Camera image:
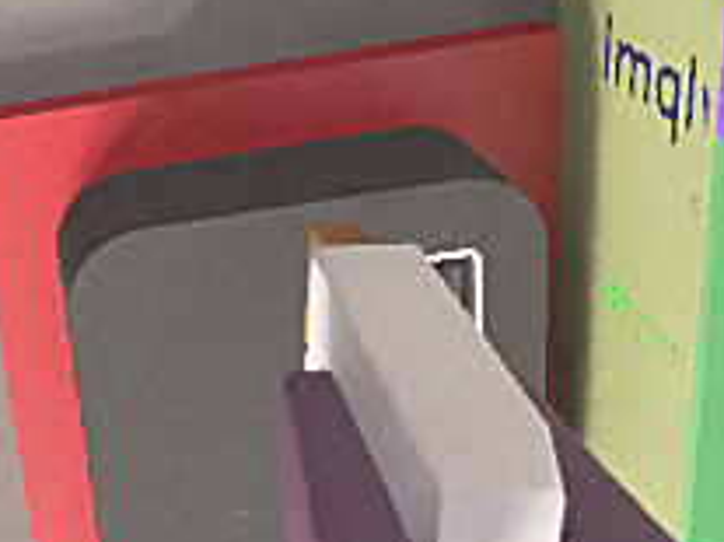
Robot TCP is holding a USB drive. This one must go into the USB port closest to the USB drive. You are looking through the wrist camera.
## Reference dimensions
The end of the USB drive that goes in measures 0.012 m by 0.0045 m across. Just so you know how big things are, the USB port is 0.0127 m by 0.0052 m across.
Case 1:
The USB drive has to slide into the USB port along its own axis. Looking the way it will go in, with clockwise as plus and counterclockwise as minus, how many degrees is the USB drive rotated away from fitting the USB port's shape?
+6°
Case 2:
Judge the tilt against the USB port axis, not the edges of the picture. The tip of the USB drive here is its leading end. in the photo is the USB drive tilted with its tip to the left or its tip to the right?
right
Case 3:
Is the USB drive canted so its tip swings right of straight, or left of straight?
Right
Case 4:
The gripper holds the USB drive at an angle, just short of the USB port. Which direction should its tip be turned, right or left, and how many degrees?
Left, 3 degrees
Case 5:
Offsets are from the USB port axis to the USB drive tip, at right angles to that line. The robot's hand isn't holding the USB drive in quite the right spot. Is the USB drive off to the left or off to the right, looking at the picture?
It's off to the left.
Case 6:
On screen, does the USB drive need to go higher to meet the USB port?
No
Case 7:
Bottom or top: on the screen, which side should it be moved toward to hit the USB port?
bottom
